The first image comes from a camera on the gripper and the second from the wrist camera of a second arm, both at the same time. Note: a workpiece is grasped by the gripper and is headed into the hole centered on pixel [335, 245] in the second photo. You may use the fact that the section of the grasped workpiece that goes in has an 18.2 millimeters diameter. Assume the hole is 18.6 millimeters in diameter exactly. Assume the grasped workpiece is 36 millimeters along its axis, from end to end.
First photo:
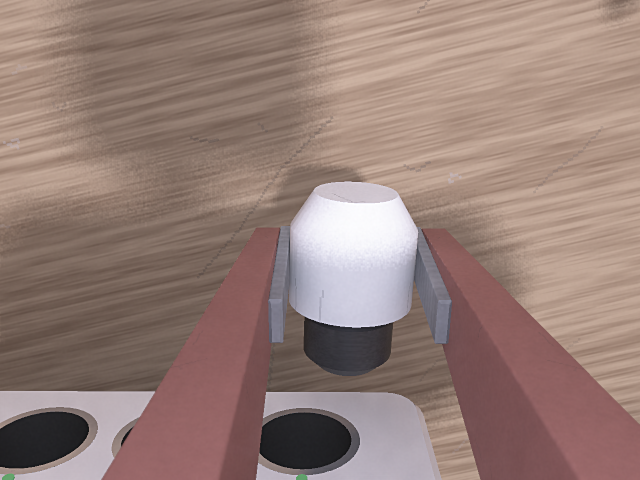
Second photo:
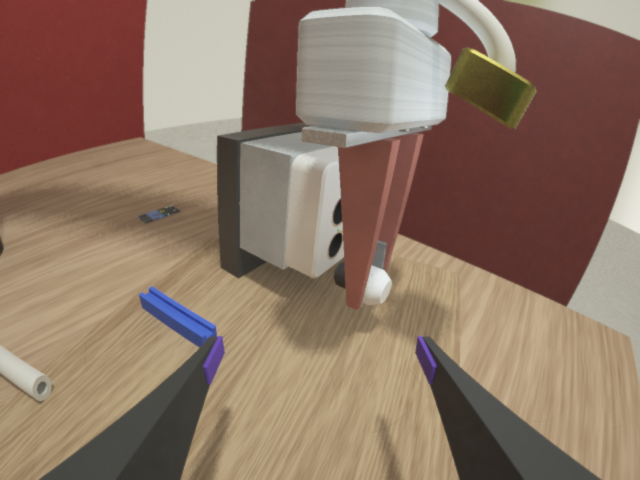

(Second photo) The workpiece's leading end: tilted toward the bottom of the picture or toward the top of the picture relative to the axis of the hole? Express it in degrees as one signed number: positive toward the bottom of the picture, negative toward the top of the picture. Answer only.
0.9

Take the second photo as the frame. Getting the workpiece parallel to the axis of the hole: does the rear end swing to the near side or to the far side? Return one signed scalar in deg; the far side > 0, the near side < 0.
2.7

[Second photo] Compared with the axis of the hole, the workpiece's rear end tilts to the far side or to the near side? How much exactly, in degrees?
Near side, 2.7 degrees
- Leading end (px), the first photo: (346, 360)
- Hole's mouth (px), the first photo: (303, 438)
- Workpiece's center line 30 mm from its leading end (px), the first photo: (354, 224)
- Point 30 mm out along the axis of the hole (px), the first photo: (303, 295)
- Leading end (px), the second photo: (338, 271)
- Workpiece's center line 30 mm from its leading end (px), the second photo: (377, 288)
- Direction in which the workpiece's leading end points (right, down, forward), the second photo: [-0.81, -0.32, 0.49]
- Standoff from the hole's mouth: 10.1 mm
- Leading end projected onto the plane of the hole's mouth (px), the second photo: (326, 266)
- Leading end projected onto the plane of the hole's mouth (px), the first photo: (345, 402)
